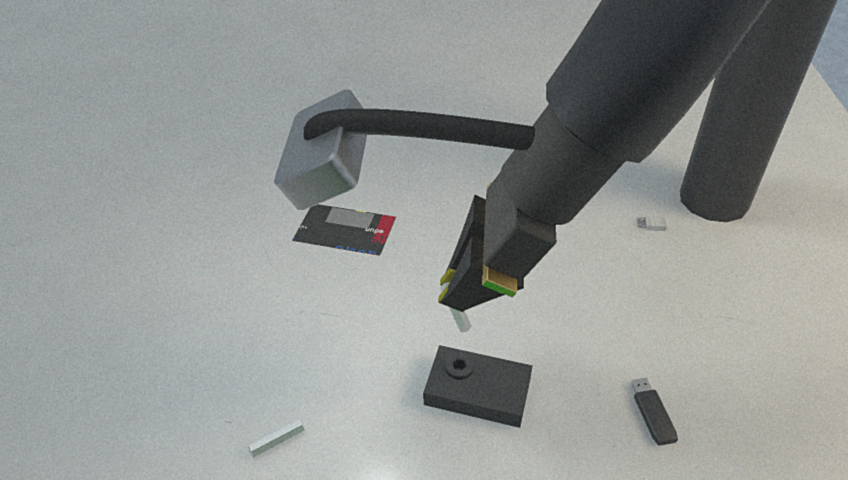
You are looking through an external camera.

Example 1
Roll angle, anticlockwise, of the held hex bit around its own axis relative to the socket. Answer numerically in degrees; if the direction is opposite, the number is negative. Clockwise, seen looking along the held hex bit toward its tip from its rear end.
+10.5

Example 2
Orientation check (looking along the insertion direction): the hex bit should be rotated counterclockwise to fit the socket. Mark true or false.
False

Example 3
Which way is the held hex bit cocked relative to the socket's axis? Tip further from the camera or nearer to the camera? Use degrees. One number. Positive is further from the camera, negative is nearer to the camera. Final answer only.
-7.2

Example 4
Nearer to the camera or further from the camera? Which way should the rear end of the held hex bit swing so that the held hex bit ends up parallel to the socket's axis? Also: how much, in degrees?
7.2 degrees nearer

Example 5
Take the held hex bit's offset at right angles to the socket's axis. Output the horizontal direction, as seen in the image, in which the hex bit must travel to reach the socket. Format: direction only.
left

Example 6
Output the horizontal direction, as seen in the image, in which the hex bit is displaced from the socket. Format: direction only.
right

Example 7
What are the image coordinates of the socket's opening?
(459, 364)

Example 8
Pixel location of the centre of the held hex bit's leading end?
(465, 328)

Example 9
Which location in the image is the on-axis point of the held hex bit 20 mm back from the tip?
(456, 307)

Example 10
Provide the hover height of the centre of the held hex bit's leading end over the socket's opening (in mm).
43.6

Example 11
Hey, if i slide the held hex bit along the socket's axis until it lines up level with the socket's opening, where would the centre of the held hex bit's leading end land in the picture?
(463, 365)

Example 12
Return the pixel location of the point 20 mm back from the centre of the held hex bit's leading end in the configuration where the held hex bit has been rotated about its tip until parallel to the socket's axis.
(466, 309)

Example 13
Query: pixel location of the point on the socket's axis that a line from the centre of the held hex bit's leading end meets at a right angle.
(460, 327)
